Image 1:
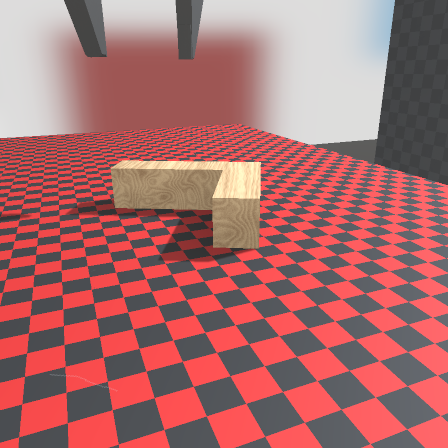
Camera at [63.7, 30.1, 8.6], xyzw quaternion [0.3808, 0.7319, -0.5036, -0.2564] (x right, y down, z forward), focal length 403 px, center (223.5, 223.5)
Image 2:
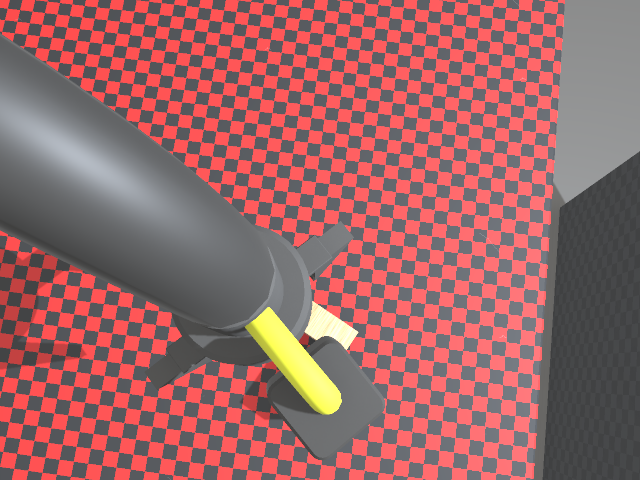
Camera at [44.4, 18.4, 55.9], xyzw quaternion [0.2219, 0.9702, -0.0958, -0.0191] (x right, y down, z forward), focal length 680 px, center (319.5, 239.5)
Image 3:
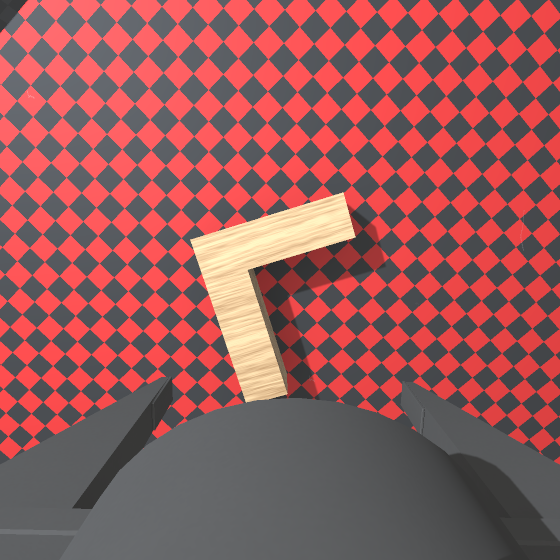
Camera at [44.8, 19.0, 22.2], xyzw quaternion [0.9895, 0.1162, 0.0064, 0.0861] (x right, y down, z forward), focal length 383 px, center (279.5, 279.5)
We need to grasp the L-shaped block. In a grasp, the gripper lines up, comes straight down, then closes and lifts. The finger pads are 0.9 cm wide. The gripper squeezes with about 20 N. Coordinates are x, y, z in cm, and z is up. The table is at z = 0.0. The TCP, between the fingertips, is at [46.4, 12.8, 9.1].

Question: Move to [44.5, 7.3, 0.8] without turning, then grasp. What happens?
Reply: The fingers miss it, and close on air.

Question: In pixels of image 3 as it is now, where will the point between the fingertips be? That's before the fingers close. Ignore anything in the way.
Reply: [233, 404]

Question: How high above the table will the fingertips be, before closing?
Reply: 0.8 cm

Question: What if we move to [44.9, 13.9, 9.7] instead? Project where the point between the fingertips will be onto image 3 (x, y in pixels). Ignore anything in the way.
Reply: [251, 361]

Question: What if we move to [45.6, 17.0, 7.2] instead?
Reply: [289, 268]

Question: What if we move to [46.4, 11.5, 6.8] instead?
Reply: [279, 394]

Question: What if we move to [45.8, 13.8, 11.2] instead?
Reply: [275, 387]

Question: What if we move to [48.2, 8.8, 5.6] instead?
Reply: [302, 442]

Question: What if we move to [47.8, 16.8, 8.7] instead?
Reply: [350, 292]

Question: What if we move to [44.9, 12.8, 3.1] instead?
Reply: [256, 331]
